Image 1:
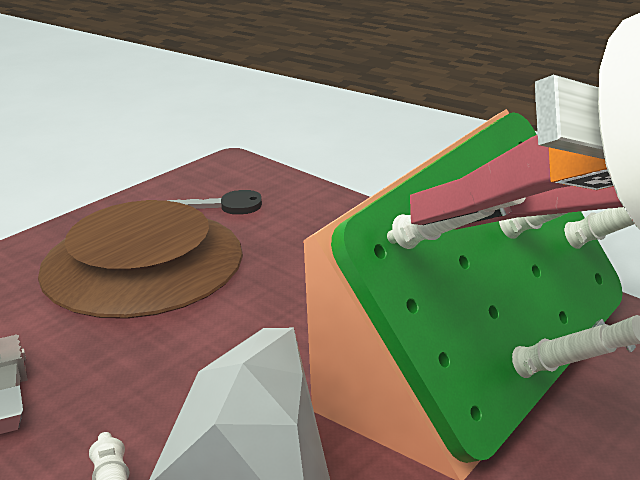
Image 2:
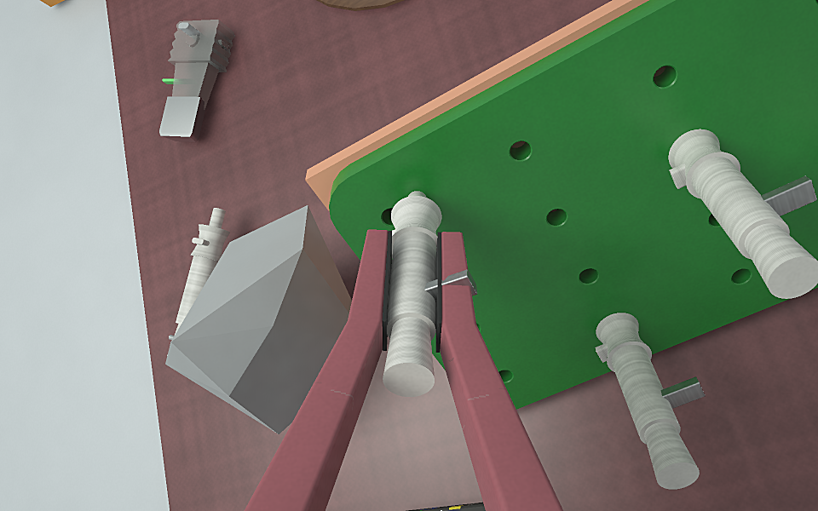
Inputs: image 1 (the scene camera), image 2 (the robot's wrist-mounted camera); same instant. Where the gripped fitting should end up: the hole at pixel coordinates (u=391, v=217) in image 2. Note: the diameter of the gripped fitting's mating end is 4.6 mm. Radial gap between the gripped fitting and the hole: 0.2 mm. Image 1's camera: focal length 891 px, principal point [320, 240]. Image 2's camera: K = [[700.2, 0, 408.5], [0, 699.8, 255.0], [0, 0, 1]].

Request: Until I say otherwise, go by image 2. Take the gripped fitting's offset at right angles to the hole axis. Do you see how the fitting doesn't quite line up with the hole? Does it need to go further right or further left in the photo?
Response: It needs to go further left.

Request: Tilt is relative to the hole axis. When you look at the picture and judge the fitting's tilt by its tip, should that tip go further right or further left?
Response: The tip should go further left.

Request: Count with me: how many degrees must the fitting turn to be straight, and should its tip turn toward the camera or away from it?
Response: 4.4 degrees, away from the camera.

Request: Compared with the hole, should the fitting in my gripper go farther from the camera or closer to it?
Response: It should go farther from the camera.
